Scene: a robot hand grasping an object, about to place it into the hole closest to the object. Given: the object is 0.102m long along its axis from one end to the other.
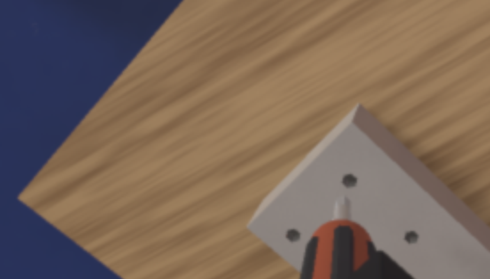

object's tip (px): [342, 202]
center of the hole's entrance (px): [349, 180]
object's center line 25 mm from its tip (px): [341, 229]
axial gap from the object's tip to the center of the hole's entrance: 18.6 mm
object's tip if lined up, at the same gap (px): [341, 205]
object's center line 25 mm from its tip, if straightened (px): [329, 244]
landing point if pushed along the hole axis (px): [350, 178]
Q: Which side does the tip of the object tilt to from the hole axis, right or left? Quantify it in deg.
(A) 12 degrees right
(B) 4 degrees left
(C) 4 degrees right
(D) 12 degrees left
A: B
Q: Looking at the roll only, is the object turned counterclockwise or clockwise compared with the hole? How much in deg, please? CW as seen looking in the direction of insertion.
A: Hard to tell from this view: probably between 26 degrees clockwise and 5 degrees counterclockwise. A closer look or another angle would help.
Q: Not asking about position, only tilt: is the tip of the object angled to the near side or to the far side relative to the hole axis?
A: far side
